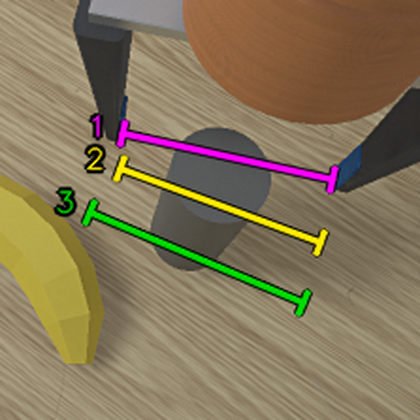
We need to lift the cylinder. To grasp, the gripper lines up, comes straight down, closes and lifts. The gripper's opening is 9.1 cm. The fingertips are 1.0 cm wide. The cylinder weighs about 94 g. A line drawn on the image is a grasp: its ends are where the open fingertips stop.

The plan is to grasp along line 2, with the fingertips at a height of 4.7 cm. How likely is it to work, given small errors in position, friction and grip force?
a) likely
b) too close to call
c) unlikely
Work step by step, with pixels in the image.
Open fingertips: (120, 168) and (320, 242)
Way in: clear.
The fingers overlap it by 4.7 cm from their tips.
Width at the pads: 3.7 cm
Once gripped, the pads press on it head-on.
Weight: about 94 g
Center of mass: (201, 207), 0.4 cm horizontally from the middle of where it's gripped
The pads can hold that.
Answer: a
